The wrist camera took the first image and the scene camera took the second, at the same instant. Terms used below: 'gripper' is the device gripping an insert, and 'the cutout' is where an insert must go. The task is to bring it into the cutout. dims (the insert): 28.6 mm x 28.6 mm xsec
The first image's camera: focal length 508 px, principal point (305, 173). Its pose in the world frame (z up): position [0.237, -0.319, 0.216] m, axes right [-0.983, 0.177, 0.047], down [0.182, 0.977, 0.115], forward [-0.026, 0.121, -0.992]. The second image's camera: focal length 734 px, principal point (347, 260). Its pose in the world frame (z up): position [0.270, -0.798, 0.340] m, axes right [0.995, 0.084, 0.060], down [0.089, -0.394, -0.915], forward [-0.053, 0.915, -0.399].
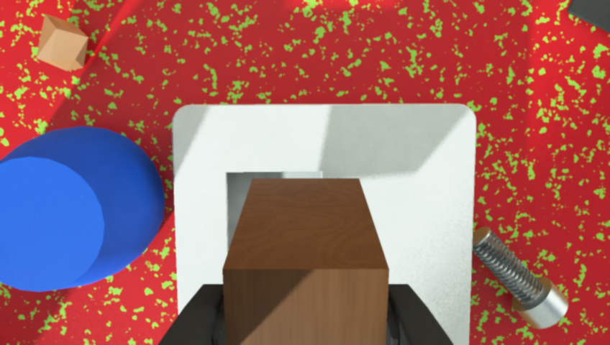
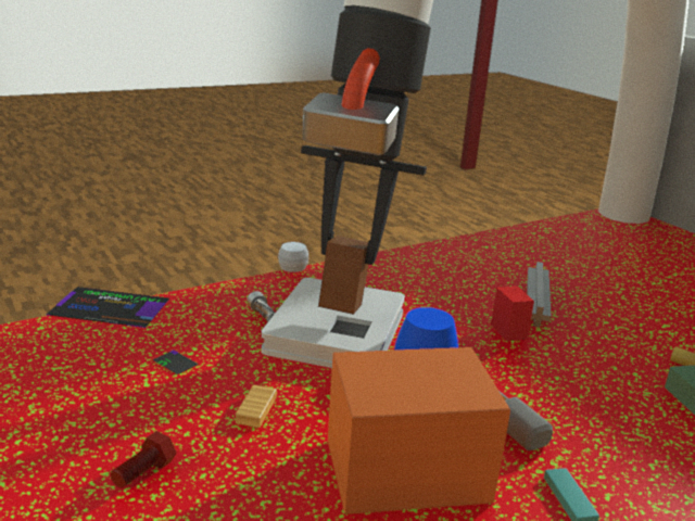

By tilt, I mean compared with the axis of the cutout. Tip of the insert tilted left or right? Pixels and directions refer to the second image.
Left

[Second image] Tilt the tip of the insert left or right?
Right

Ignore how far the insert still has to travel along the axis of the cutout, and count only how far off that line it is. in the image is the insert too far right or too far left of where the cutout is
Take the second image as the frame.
too far left

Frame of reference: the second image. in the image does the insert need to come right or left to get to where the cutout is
right

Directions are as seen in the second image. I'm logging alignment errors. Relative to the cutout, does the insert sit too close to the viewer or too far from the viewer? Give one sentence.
It sits too far from the viewer.

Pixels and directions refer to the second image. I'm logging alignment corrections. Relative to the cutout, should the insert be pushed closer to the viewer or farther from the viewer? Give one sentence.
It should be pushed closer to the viewer.

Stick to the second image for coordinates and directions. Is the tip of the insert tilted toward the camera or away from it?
toward

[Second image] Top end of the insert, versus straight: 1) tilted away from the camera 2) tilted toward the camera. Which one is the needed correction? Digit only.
2

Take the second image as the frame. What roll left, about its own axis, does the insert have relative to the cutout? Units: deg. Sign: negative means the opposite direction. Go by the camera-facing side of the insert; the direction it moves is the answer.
0
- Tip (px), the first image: (305, 227)
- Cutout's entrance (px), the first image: (274, 219)
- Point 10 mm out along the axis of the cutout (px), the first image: (274, 226)
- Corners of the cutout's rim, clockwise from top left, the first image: (225, 172), (322, 171), (322, 264), (227, 266)
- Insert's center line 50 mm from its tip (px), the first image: (305, 335)
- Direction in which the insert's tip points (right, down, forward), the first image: [0.00, -0.29, 0.96]
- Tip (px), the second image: (340, 306)
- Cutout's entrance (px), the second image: (350, 326)
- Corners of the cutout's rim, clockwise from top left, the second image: (337, 315), (372, 321), (363, 338), (326, 331)
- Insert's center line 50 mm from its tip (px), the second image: (349, 244)
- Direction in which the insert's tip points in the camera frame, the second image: [-0.15, 0.96, 0.24]
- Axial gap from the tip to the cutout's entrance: 17.1 mm
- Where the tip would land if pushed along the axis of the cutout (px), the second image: (339, 325)
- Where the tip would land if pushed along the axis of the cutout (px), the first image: (303, 215)

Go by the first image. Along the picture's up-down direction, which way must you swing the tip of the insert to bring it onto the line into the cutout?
Downward

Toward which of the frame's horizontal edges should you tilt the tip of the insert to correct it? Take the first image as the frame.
Toward the bottom edge
